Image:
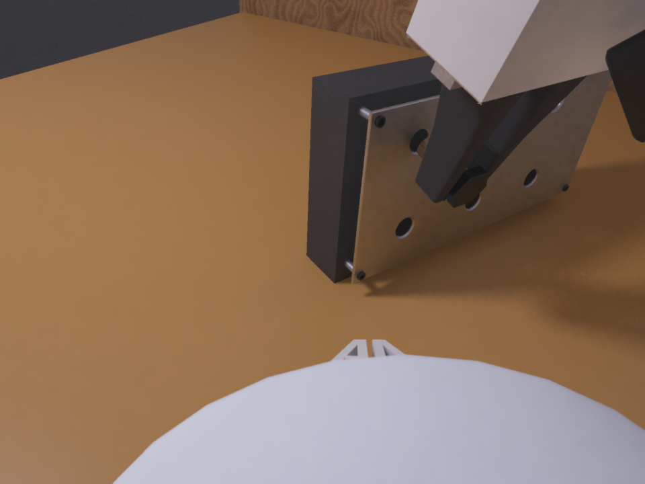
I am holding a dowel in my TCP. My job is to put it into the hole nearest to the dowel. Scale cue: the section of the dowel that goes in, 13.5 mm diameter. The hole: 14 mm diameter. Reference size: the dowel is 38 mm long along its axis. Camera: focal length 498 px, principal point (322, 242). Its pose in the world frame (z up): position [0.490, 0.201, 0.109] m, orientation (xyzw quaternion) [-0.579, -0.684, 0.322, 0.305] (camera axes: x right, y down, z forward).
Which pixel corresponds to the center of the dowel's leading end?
(426, 145)
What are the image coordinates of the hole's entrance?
(420, 141)
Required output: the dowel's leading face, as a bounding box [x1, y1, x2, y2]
[416, 135, 436, 154]
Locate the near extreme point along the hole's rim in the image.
(413, 137)
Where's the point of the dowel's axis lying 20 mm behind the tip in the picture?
(449, 168)
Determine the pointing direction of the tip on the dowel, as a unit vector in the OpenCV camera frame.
[-0.50, -0.72, 0.48]
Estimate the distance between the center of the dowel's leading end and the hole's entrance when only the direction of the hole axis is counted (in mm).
5.5
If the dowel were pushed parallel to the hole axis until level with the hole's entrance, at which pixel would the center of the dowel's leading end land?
(420, 141)
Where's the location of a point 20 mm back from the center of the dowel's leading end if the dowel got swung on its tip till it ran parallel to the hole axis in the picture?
(452, 160)
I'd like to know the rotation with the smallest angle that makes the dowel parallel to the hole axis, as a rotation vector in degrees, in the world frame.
[10, -11, 2]
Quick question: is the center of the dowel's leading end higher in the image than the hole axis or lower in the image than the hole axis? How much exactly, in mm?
0.2 mm lower
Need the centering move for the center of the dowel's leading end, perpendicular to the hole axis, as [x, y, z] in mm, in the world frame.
[-0.2, 0.2, 0.1]
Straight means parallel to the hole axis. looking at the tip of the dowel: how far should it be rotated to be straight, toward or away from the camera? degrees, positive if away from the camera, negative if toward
+7°
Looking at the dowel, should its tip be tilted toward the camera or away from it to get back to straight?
away
